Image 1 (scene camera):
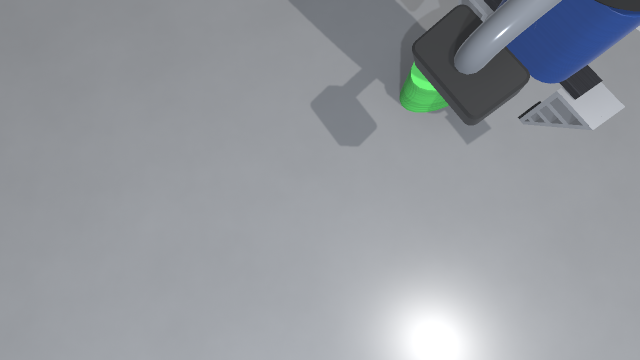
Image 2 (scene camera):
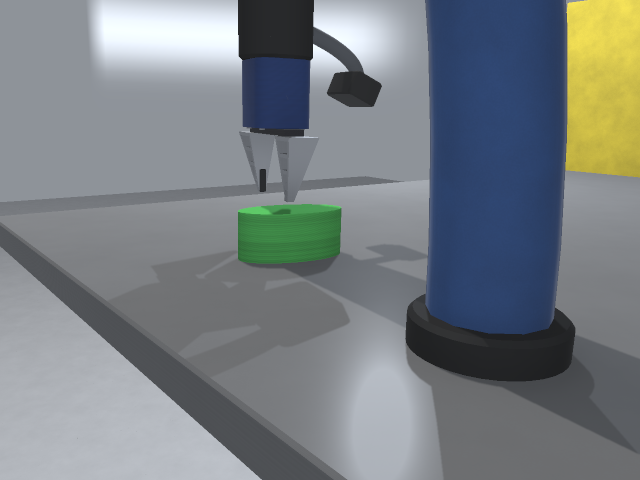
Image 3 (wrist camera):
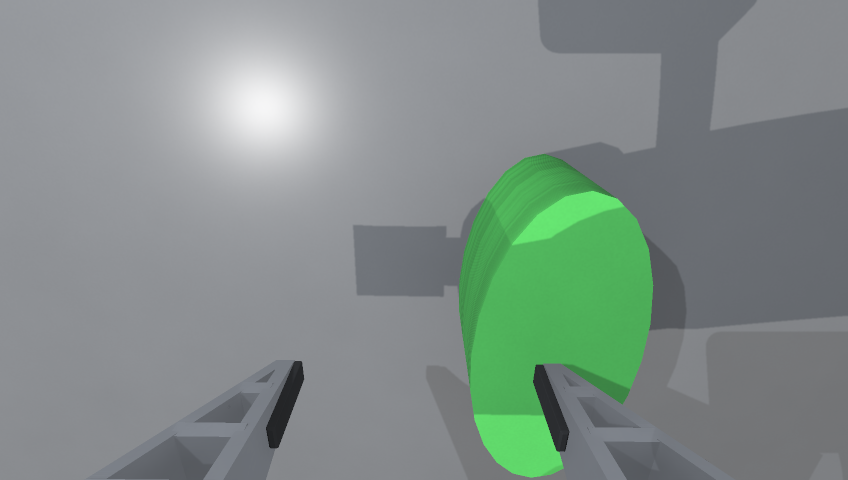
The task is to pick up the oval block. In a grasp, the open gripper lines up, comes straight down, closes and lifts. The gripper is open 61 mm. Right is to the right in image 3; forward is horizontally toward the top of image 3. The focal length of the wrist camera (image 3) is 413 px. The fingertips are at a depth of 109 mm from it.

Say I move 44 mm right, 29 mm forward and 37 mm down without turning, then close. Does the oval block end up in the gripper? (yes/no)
yes
